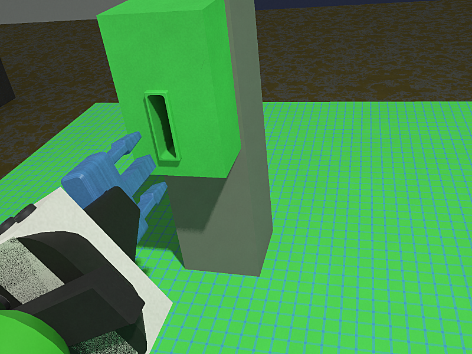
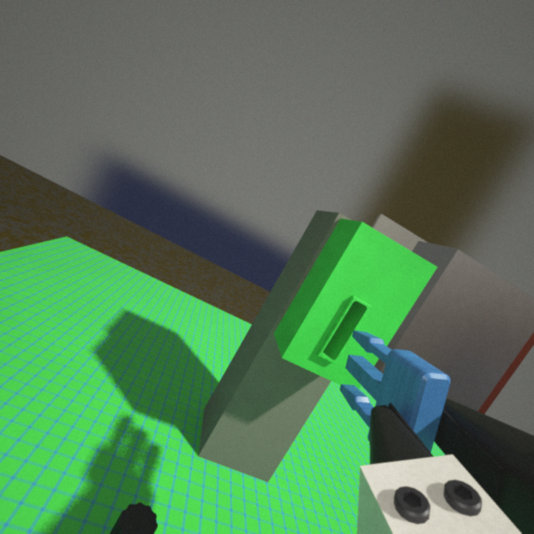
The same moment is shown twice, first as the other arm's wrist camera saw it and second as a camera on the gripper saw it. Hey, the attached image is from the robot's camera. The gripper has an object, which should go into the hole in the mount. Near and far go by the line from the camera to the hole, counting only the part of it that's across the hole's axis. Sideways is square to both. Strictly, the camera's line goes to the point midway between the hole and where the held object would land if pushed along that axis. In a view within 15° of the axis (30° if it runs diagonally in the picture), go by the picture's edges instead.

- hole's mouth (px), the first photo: (162, 128)
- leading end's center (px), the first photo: (147, 161)
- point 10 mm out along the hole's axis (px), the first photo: (152, 139)
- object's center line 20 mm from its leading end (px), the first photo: (125, 185)
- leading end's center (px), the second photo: (353, 361)
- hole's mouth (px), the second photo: (344, 331)
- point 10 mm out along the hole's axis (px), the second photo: (352, 340)
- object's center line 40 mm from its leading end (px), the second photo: (417, 424)
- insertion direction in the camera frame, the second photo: [-0.11, -0.21, 0.97]
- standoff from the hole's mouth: 18.7 mm
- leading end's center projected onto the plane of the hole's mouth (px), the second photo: (338, 341)
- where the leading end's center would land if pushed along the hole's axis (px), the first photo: (164, 140)
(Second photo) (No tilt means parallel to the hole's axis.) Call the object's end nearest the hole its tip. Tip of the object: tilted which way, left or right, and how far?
5.4° to the left
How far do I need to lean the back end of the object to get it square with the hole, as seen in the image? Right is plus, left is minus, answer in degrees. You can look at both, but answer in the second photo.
-5.4°
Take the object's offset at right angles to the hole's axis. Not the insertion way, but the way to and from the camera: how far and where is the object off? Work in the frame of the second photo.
2.1 mm too far from the camera
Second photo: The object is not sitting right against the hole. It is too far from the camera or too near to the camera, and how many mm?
Too far from the camera, by 2.1 mm.
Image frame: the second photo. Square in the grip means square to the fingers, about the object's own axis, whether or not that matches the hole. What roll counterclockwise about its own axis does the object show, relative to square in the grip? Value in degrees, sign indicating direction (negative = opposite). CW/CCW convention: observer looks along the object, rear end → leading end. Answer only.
-13.0
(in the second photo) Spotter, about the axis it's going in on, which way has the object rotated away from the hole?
Counterclockwise
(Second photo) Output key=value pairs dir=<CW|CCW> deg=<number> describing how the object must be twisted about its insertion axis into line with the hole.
dir=CW deg=17.6
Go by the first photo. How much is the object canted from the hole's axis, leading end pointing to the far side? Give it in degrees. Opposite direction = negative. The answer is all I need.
5.2
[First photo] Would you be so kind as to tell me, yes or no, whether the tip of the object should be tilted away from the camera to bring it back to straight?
No
